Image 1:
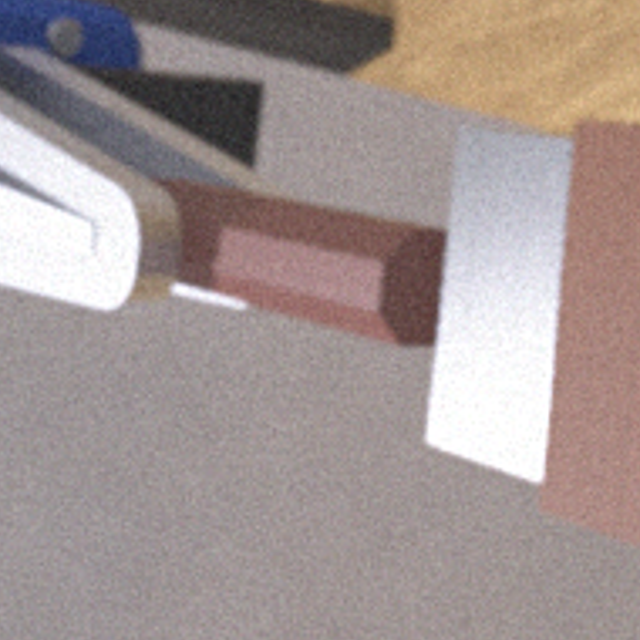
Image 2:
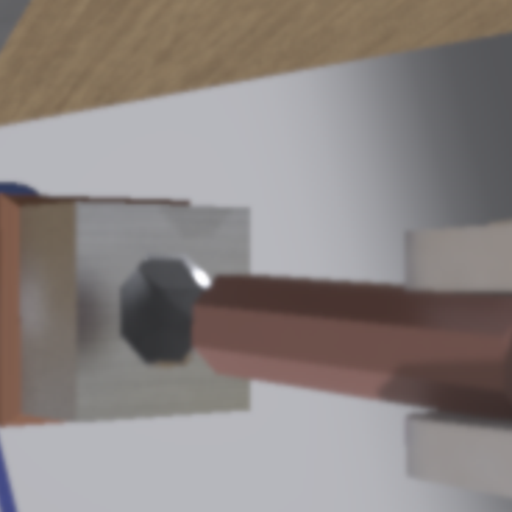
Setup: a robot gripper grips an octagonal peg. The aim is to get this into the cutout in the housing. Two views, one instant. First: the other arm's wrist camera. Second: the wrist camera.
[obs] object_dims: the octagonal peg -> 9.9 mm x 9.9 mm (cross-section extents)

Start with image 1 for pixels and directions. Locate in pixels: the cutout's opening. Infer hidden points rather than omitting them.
(561,284)
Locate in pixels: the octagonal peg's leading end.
(425,288)
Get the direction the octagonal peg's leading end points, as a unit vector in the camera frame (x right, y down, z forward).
[0.67, 0.13, -0.73]
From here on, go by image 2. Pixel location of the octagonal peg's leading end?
(232,323)
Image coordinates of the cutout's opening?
(167,310)
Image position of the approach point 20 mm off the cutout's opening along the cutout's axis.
(282,314)
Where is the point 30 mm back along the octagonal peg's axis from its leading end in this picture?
(450,348)
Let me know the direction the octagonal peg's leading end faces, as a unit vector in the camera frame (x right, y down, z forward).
[-0.59, -0.05, 0.81]
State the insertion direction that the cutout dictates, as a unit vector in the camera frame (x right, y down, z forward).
[-0.59, 0.00, 0.81]
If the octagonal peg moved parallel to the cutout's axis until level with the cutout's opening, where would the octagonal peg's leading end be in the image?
(147,320)
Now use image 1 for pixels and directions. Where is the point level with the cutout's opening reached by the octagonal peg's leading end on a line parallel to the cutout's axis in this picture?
(548,318)
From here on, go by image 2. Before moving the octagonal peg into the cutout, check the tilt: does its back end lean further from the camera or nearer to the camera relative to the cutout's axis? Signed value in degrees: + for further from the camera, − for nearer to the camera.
0
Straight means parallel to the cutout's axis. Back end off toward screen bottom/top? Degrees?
Toward screen bottom, 3°
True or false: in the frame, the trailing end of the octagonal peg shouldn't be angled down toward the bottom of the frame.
True
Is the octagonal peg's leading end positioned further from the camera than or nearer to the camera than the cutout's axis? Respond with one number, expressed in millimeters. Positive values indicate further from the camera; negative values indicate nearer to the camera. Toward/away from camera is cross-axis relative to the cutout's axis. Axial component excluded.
-2.6
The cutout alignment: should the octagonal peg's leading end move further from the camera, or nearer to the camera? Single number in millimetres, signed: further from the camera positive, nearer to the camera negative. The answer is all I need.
2.6
